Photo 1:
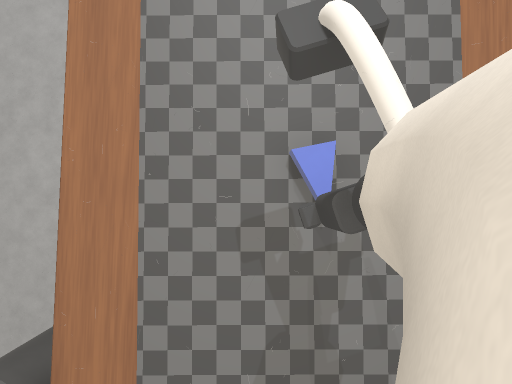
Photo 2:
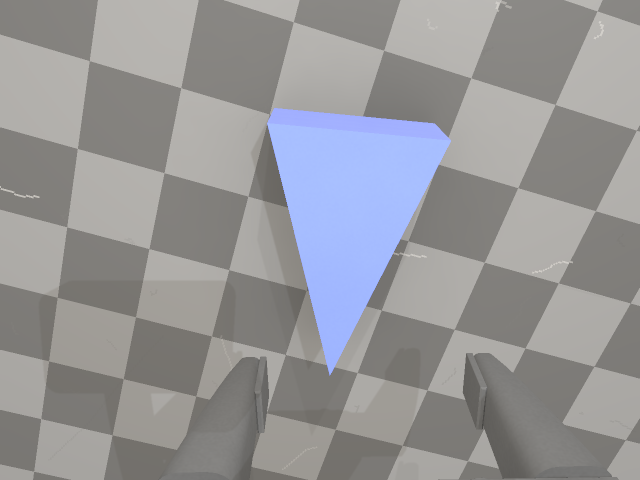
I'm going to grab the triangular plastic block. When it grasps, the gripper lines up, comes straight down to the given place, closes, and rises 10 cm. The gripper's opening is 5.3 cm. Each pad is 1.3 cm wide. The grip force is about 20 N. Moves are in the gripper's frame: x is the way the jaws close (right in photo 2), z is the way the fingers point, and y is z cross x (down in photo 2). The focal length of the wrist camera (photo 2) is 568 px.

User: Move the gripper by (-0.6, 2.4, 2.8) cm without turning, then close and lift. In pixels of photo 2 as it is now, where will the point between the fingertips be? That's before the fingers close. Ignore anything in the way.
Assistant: (341, 383)

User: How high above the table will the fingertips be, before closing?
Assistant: 1.1 cm

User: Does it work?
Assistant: No

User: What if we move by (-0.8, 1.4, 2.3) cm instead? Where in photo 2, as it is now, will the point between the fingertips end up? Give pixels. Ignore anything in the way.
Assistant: (334, 367)

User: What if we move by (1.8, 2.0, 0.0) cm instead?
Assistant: (427, 431)

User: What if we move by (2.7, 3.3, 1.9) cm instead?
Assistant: (444, 422)

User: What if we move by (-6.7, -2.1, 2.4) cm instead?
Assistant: (133, 270)

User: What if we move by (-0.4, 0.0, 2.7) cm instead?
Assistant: (347, 322)

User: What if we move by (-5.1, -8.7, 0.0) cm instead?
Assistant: (127, 35)
